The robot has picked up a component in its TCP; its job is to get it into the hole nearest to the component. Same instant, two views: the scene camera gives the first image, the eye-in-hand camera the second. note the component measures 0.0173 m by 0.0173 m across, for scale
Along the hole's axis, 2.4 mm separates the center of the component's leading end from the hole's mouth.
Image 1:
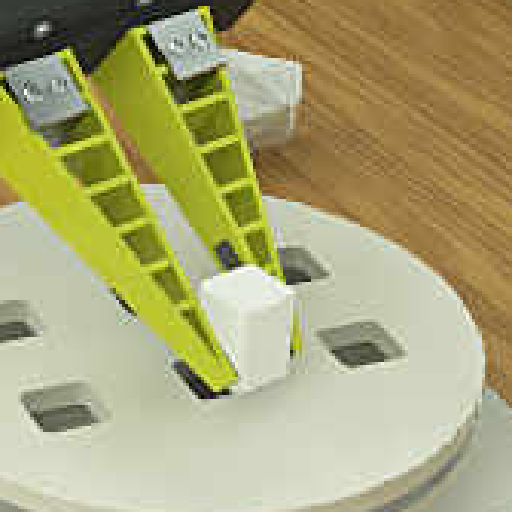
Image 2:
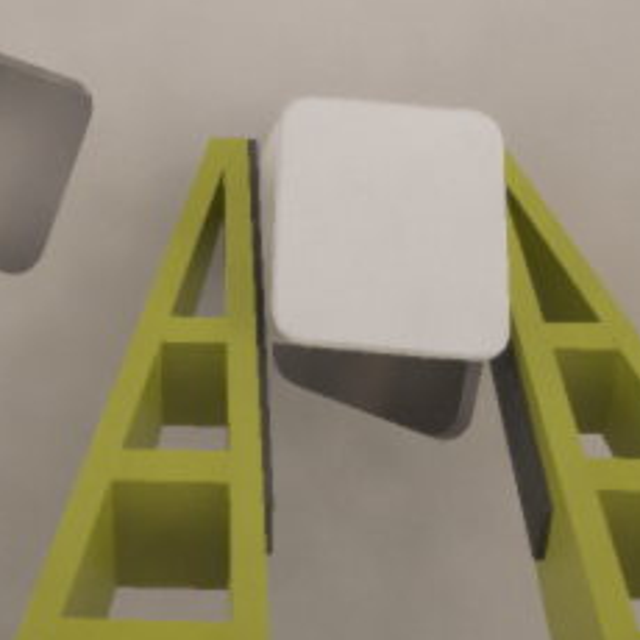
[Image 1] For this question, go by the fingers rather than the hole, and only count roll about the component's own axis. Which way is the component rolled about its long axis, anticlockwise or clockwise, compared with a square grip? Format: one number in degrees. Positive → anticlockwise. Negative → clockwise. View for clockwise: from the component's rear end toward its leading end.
-4

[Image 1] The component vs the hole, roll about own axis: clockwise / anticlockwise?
anticlockwise

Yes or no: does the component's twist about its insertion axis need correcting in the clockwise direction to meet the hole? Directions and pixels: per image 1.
Yes

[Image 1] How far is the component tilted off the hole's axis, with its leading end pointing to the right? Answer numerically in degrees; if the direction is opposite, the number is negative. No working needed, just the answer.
0

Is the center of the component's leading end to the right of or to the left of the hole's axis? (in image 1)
right

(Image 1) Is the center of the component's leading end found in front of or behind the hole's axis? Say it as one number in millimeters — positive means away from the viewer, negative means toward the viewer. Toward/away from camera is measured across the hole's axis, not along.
-0.7

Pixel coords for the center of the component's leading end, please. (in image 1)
x=241, y=369

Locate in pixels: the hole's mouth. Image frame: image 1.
x=217, y=374

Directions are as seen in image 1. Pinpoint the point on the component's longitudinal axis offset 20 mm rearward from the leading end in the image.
x=246, y=299

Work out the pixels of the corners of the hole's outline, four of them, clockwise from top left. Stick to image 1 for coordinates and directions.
x=168, y=362, x=233, y=348, x=267, y=386, x=199, y=401

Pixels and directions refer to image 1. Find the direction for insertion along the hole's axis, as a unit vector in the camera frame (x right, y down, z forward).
[-0.03, 0.85, 0.53]

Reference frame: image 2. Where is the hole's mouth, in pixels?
x=389, y=302

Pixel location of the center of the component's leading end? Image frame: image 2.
x=351, y=242

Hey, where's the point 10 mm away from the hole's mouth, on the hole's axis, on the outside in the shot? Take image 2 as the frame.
x=406, y=298

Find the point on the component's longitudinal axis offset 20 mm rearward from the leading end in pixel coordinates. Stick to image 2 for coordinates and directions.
x=384, y=225

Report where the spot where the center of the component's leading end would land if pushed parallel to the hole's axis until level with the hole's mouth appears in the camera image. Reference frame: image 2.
x=348, y=244

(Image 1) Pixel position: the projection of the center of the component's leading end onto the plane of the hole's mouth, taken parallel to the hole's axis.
x=240, y=377
